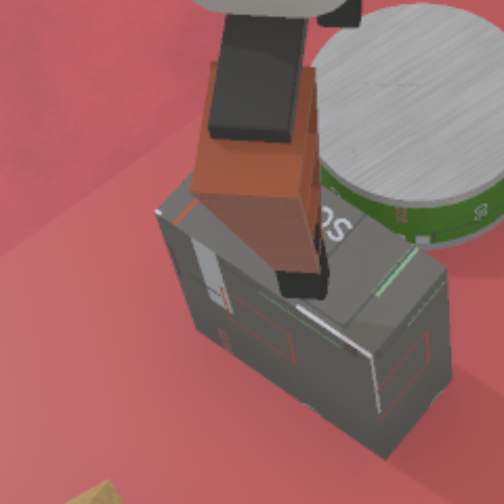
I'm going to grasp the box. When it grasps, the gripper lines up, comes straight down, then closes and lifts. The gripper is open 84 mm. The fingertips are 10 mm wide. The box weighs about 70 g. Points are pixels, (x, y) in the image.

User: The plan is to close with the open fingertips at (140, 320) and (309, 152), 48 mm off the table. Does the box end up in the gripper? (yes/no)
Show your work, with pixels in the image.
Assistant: Way in: clear.
The fingers overlap it by 35 mm from their tips.
Width at the pads: 38 mm
Once gripped, the pads press on it head-on.
Weight: about 70 g
Center of mass: (312, 300), 36 mm horizontally from the middle of where it's gripped
The pads can hold that.
Answer: yes
